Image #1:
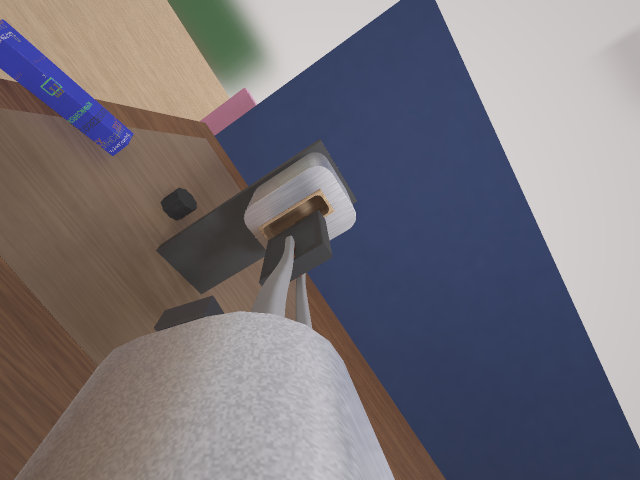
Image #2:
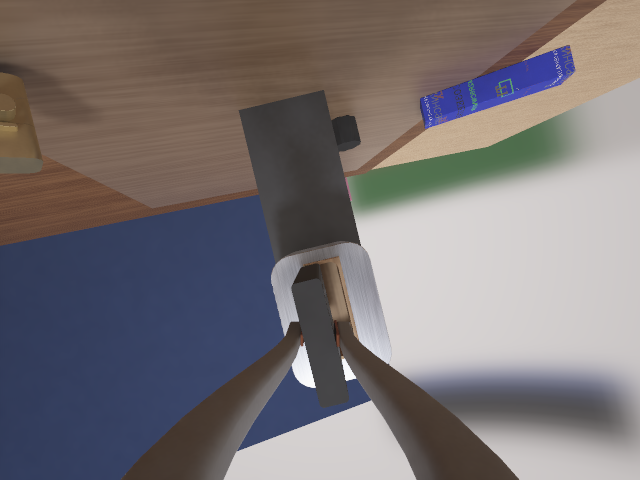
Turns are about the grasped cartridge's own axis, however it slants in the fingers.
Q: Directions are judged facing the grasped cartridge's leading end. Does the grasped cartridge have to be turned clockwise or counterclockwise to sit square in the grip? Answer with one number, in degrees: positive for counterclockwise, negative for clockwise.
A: 13.6
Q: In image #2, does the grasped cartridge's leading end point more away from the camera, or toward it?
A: away
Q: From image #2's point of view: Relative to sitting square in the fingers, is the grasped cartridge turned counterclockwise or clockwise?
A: counterclockwise
